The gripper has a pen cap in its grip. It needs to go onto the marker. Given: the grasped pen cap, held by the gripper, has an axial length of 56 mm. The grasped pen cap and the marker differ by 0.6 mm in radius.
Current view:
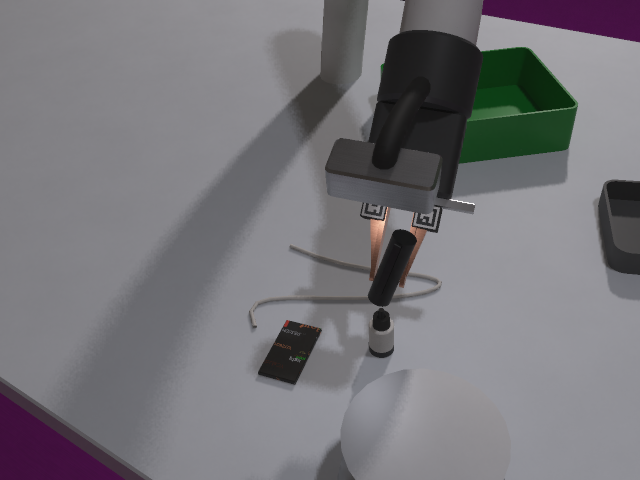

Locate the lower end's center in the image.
x=378, y=298
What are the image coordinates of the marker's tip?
x=381, y=309
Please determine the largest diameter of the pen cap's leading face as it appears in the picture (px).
24
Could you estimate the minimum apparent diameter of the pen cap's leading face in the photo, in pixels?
15
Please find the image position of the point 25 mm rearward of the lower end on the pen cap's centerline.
x=390, y=272
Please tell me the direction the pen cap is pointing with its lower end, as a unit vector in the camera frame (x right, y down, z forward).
[-0.24, 0.76, 0.60]
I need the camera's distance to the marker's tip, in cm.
47.6 cm
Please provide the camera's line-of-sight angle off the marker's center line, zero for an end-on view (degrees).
43.2
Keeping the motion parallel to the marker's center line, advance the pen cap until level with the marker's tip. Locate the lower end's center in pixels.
x=379, y=314
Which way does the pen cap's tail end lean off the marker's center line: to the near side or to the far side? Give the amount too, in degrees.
3.5° to the far side
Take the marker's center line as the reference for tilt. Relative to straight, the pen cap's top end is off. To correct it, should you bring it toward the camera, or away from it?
toward
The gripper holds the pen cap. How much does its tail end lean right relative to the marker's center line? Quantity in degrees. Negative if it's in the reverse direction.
17.5
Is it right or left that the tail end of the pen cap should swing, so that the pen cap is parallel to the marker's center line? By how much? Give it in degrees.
17.5° left
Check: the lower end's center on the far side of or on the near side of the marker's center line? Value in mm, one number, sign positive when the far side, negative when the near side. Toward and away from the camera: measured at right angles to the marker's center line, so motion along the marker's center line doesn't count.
-4.1
